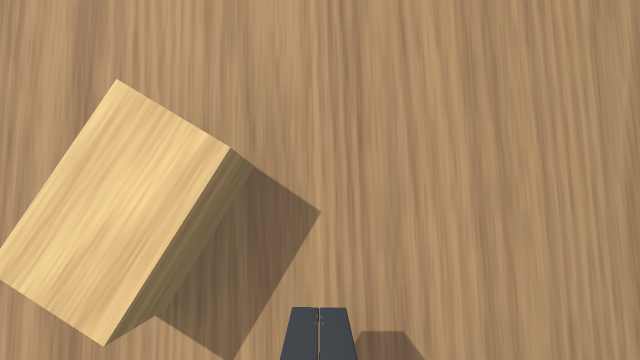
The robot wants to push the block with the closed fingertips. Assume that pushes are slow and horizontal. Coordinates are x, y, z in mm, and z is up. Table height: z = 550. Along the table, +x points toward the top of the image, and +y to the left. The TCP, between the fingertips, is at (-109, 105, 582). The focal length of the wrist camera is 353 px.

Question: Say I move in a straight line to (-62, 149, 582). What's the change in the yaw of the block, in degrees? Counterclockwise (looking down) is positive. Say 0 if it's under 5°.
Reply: 28

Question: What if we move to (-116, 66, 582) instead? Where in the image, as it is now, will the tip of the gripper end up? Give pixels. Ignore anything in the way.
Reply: (448, 345)
